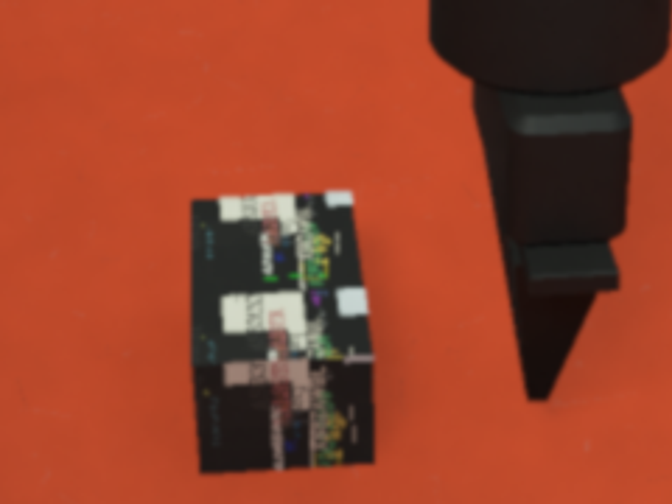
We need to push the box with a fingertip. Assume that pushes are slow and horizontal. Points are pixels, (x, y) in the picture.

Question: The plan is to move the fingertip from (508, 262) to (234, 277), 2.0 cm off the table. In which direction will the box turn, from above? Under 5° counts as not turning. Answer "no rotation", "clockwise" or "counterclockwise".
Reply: counterclockwise
